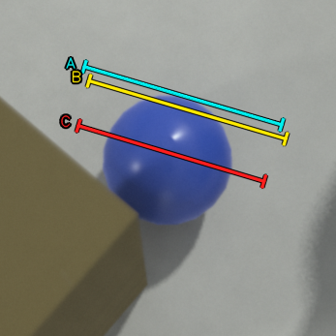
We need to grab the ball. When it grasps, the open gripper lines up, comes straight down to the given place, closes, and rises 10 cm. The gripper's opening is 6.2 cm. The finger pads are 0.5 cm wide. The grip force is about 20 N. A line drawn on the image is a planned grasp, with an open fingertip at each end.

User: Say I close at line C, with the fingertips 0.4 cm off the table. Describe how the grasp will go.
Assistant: It's held firmly, and lifts cleanly.
